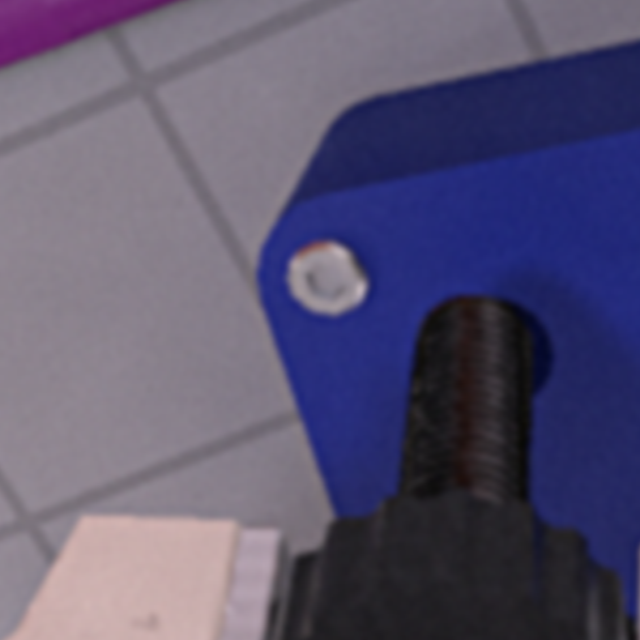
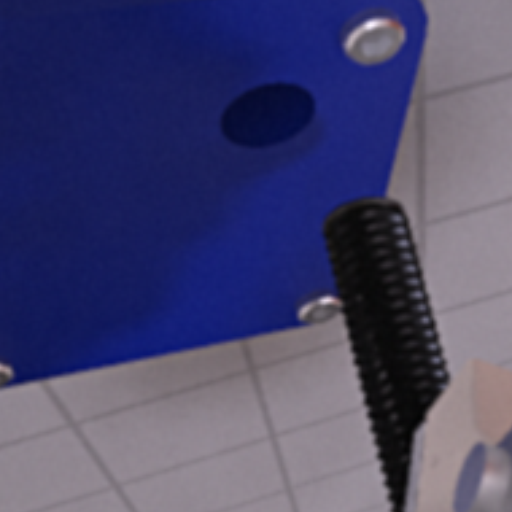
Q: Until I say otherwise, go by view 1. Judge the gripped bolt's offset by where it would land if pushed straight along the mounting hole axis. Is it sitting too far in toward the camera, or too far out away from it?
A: Too far in toward the camera
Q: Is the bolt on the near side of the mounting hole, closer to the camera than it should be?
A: Yes
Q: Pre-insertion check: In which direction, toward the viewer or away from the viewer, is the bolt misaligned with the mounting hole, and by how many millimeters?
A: Toward the viewer, 5 mm
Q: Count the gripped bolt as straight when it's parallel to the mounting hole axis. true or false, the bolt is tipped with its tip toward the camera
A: true
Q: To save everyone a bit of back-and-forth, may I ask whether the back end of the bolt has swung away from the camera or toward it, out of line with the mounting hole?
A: Away
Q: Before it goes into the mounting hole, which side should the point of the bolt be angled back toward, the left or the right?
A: It should be angled back toward the right.
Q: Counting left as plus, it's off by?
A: 1 mm
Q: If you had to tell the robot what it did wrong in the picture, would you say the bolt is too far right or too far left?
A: I'd say it's too far left.
